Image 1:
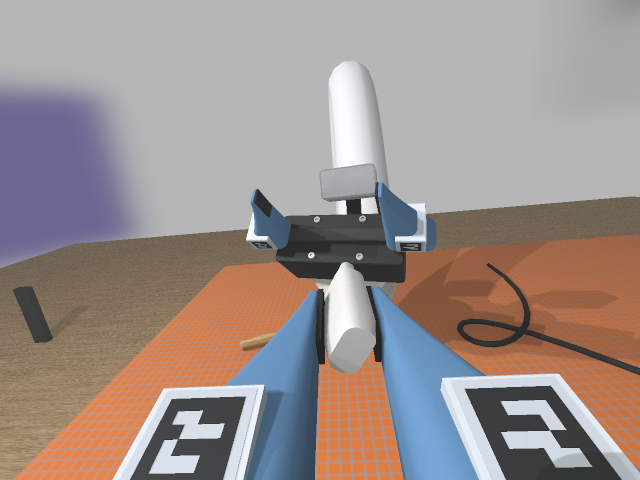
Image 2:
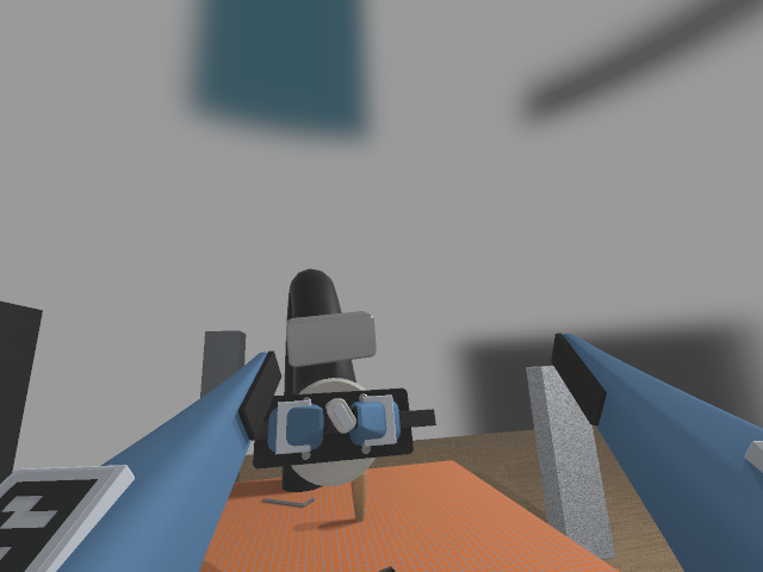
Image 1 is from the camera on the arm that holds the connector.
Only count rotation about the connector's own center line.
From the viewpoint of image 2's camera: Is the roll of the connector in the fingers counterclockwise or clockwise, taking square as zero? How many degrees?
Counterclockwise, 30°

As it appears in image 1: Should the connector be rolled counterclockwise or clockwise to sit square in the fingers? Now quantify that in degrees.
Counterclockwise, 30°

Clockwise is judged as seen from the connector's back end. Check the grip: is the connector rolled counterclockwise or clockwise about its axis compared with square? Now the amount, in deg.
Clockwise, 30°
